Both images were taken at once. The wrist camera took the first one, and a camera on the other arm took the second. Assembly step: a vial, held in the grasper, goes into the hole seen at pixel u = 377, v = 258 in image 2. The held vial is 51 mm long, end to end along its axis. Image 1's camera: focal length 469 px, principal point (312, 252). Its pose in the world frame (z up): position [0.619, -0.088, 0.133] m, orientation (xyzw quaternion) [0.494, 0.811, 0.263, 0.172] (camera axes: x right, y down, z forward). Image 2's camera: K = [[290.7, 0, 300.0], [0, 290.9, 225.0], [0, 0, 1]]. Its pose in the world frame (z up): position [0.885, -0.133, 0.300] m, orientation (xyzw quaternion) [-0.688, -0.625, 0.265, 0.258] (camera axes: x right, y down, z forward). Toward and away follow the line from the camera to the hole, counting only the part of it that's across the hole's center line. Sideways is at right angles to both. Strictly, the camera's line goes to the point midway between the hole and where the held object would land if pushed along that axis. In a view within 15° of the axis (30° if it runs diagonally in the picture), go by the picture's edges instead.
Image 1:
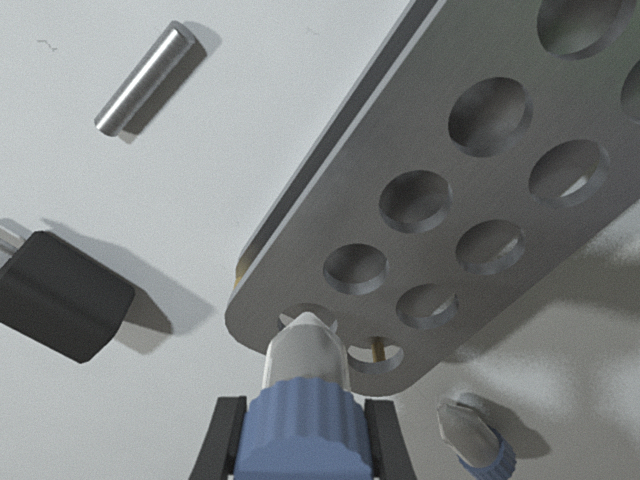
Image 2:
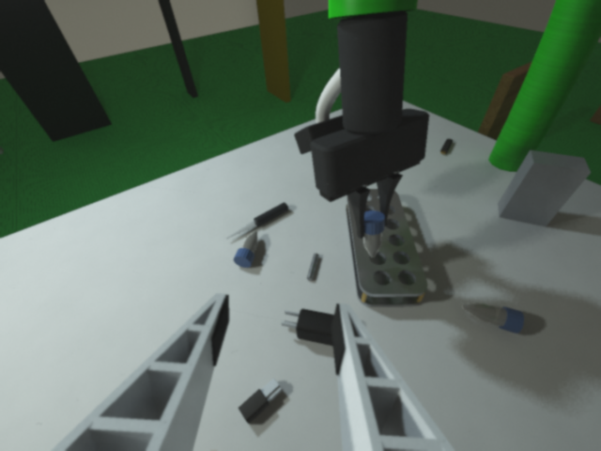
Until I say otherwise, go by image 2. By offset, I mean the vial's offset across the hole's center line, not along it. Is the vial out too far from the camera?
No
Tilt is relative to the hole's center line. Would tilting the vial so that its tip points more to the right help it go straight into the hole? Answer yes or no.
no
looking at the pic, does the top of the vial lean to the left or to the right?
left
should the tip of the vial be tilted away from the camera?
yes
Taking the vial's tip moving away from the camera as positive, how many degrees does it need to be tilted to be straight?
8.7°
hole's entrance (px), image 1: (355, 270)
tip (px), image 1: (307, 319)
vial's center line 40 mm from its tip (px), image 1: (304, 435)
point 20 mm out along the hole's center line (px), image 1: (360, 319)
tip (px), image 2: (372, 256)
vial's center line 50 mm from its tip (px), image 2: (372, 217)
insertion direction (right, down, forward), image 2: [0.04, 0.69, 0.73]
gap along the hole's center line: 17.0 mm
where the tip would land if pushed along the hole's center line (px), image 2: (370, 265)
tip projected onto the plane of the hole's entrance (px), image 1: (309, 278)
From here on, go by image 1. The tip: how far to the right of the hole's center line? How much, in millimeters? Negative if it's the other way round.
-13.6
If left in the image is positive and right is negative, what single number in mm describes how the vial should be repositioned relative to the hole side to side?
-13.6 mm
